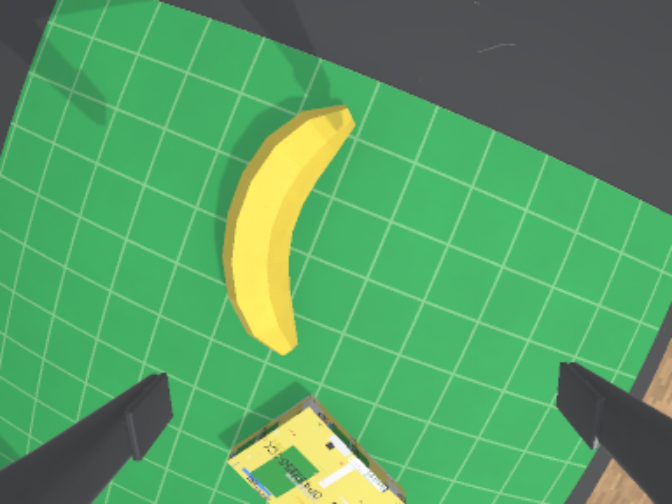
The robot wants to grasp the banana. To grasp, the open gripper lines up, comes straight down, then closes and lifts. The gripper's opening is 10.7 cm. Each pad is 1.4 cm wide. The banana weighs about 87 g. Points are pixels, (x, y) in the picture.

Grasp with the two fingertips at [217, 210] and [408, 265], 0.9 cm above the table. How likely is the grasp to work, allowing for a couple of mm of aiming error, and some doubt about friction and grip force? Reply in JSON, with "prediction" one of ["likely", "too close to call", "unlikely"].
{"prediction": "likely"}
